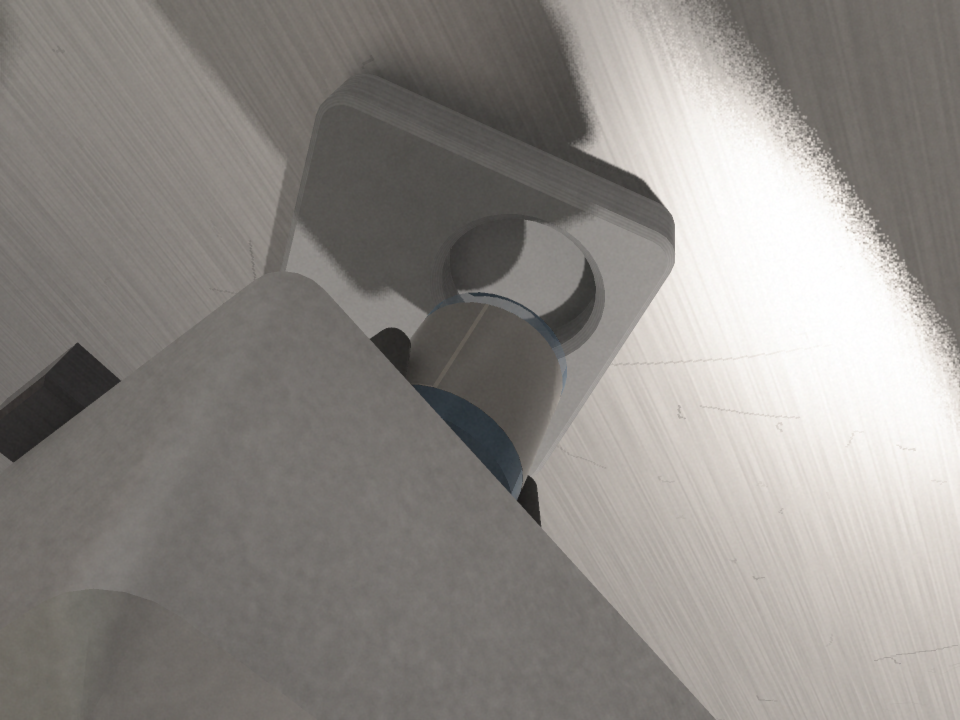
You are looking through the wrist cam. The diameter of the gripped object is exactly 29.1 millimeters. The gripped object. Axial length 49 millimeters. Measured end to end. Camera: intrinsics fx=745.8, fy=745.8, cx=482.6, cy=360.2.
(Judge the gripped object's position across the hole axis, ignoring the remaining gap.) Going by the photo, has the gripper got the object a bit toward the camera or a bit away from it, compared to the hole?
A bit away from the camera, 3.7 mm.

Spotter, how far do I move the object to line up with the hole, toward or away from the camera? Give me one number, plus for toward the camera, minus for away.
+3.7 mm

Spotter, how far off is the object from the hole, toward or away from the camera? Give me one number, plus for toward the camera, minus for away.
-3.7 mm

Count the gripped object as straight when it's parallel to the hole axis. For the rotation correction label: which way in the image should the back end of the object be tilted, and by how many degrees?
Right, 8.2°
